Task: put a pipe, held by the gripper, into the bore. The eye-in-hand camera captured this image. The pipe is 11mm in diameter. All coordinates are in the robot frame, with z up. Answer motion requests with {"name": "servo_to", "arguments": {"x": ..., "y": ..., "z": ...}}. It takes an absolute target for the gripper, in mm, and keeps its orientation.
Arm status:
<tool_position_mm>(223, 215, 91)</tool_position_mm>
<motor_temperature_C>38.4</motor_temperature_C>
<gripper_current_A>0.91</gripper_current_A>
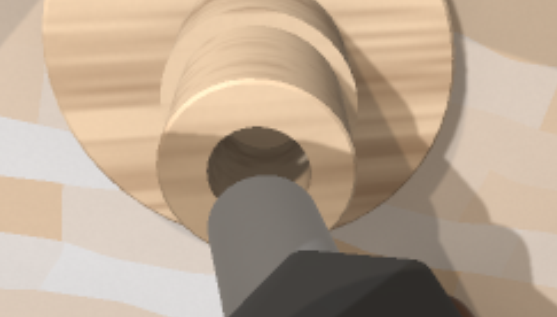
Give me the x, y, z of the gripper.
(223, 215, 91)

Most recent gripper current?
0.91 A

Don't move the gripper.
{"name": "servo_to", "arguments": {"x": 223, "y": 215, "z": 91}}
